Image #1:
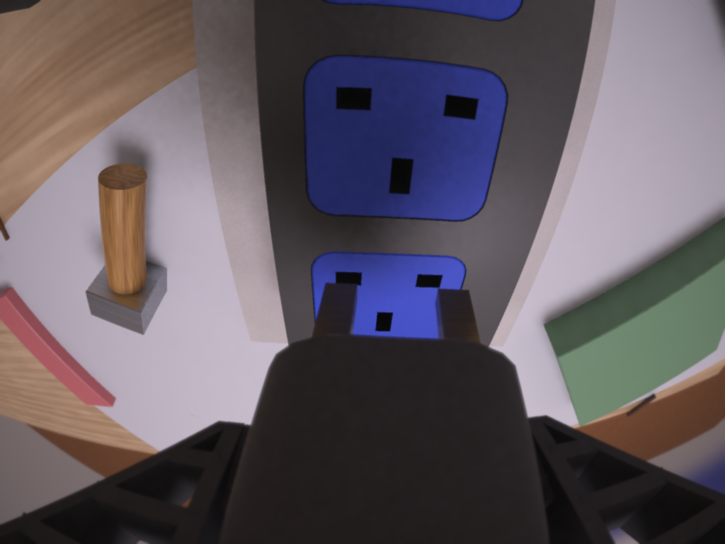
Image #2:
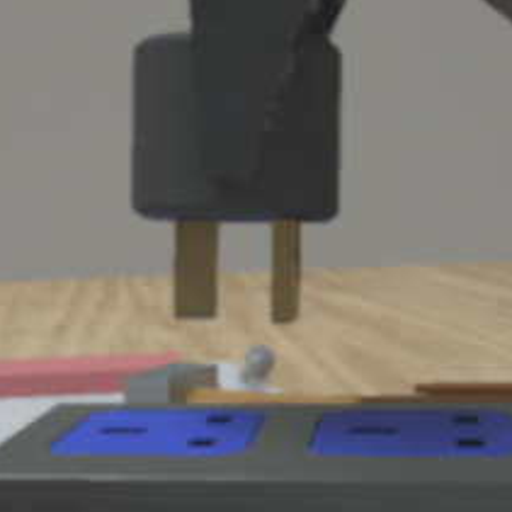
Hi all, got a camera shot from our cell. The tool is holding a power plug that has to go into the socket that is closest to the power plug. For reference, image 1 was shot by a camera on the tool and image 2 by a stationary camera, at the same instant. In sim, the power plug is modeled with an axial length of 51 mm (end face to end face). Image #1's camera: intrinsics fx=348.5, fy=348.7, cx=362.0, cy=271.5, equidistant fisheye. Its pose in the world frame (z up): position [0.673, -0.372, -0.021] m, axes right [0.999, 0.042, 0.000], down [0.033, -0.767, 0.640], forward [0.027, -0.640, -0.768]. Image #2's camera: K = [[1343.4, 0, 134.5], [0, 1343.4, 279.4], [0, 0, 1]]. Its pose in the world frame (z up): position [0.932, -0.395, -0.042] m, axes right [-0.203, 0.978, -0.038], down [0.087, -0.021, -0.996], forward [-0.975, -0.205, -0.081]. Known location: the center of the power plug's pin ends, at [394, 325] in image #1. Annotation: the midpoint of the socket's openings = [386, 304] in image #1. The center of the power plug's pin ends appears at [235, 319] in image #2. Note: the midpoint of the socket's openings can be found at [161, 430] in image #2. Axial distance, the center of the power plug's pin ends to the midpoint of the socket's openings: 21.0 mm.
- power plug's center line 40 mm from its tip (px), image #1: [386, 514]
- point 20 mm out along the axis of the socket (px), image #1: [389, 361]
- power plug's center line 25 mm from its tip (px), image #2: [237, 186]
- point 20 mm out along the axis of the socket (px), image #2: [157, 326]
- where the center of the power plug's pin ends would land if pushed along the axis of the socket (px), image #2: [238, 430]
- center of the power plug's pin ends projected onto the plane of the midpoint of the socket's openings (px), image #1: [388, 264]
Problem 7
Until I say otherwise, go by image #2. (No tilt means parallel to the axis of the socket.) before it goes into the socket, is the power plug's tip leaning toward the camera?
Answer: yes
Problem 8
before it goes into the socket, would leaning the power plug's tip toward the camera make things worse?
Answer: yes
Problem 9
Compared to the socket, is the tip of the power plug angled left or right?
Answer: Left.
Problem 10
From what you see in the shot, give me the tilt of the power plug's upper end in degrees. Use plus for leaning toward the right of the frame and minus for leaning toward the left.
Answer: 2.9°
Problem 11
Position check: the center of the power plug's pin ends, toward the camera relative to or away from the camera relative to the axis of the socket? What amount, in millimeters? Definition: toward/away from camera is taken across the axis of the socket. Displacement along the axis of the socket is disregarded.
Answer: toward, 2 mm
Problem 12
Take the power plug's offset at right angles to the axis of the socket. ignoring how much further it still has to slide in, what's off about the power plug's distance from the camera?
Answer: it's too close
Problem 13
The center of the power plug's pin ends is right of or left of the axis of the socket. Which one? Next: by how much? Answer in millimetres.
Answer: right, 15 mm
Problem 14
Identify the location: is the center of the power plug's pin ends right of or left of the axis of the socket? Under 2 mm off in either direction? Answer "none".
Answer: right
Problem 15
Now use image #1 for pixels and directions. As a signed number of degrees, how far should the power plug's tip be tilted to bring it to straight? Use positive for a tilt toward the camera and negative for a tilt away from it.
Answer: +2.8°
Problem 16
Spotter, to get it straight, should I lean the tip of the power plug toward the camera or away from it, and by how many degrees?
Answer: Toward the camera, 2.8°
